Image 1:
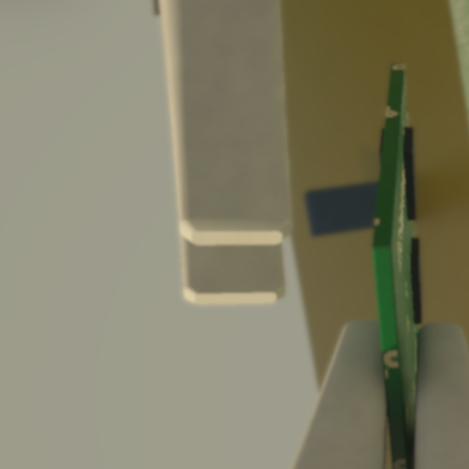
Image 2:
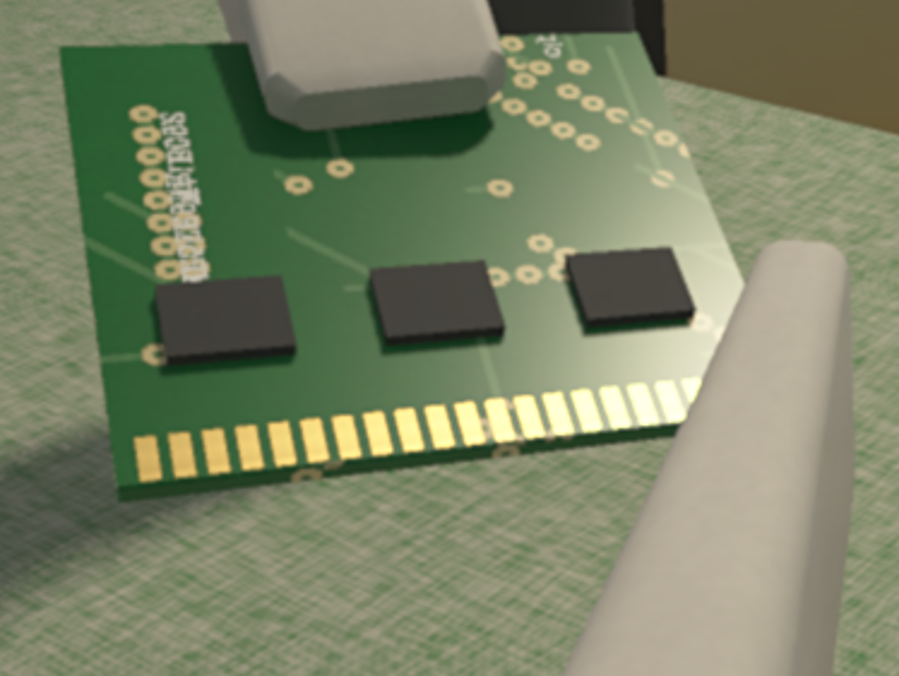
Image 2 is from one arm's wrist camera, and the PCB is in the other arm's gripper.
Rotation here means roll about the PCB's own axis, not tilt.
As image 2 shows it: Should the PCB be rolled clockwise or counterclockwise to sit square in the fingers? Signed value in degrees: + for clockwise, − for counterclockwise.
-5
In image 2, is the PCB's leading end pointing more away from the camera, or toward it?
Toward
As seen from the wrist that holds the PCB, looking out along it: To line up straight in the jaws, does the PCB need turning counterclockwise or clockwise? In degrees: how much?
5 degrees clockwise
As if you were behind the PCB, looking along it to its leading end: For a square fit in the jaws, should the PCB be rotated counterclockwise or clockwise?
Clockwise
